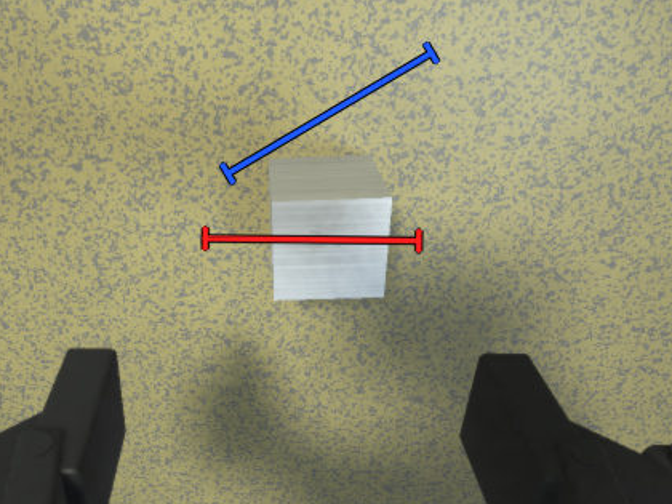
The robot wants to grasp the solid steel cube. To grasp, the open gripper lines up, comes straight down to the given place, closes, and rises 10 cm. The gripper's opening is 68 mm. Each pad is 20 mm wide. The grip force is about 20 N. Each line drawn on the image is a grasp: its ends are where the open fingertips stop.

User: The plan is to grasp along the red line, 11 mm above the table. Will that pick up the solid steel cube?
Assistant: Yes.
